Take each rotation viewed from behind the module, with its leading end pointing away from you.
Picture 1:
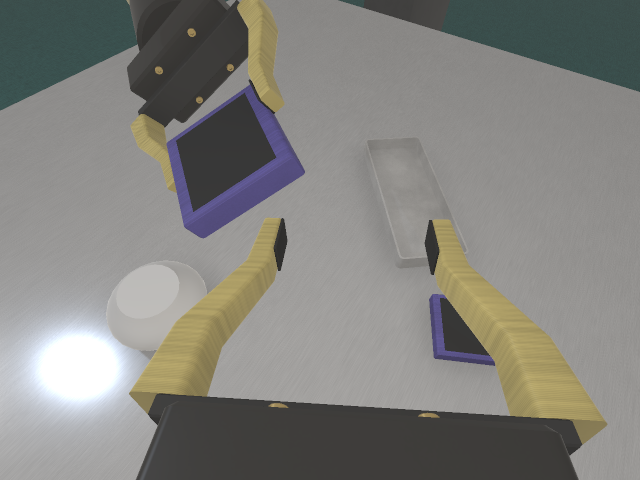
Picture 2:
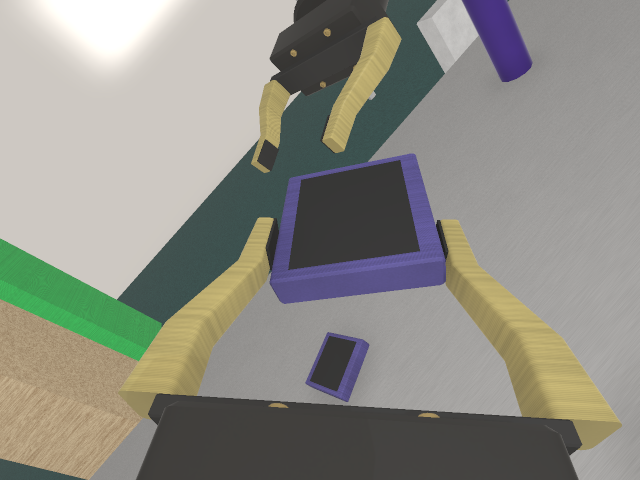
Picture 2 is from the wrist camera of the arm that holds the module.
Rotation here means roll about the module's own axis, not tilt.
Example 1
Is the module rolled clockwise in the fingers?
No

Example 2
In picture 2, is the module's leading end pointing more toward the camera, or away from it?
Away
